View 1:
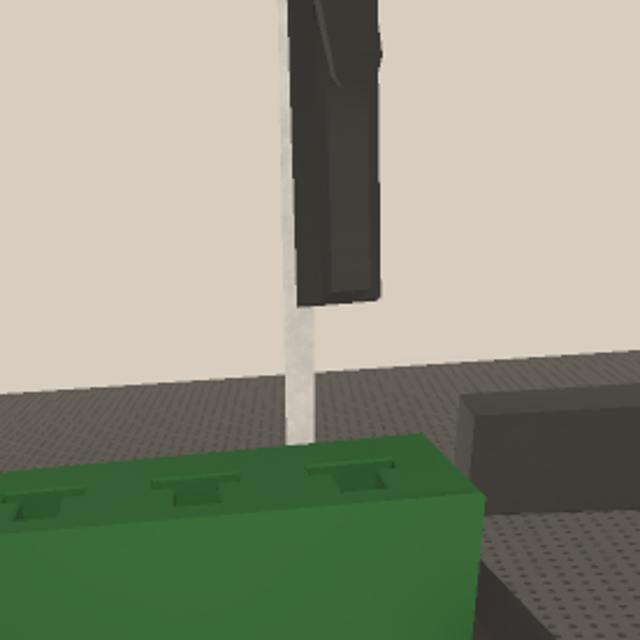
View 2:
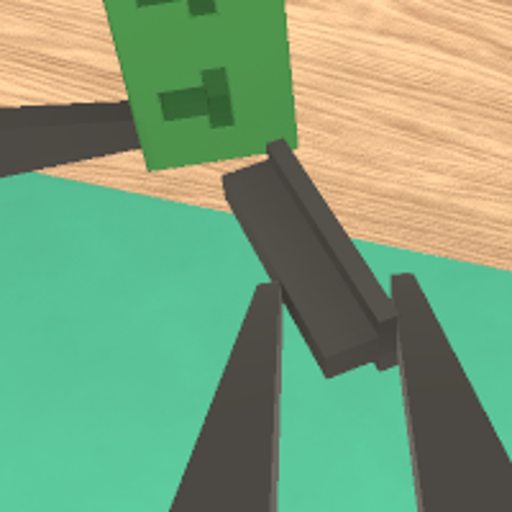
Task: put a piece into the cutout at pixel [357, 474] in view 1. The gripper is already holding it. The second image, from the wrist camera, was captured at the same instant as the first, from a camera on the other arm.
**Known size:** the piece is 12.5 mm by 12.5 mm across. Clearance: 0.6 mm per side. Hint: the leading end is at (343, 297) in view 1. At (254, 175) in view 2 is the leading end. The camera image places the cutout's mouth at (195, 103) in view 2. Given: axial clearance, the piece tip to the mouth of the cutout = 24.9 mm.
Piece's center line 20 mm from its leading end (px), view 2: (297, 247)
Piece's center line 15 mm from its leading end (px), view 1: (341, 190)
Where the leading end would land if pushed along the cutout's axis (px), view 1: (341, 457)
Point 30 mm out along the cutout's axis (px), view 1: (361, 267)
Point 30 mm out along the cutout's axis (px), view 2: (205, 205)
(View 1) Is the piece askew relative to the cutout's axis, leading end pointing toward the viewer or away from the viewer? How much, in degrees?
Toward, 16 degrees
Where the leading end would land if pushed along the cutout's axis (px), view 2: (242, 93)
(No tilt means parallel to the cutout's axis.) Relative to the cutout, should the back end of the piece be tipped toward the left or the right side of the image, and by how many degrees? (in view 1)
Toward the right side, 2 degrees
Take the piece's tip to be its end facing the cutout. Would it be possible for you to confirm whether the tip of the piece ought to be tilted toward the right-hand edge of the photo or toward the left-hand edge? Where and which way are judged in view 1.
It ought to be tilted toward the left-hand edge.
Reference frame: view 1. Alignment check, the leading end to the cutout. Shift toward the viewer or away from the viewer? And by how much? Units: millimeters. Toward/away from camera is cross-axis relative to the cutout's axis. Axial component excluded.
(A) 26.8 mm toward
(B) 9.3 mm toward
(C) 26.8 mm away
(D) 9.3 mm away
B
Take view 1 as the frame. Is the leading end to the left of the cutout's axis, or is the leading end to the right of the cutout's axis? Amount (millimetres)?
Left, 2.5 mm
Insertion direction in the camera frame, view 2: [-0.10, -0.79, 0.61]
